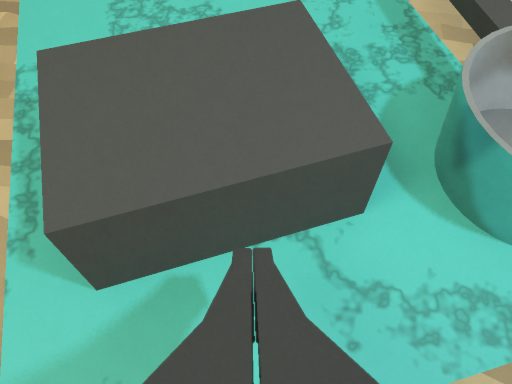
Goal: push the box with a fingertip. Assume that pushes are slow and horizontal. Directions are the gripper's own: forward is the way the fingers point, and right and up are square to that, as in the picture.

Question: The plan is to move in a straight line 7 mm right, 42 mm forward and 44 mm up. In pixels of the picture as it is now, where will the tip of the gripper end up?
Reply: (264, 148)

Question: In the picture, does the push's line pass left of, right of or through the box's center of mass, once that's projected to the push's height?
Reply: Right of it

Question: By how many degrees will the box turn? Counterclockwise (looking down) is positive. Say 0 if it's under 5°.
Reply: 11

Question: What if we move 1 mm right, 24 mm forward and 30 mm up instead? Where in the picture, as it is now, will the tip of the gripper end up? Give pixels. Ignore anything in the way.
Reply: (253, 184)

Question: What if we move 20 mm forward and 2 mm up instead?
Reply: (252, 248)
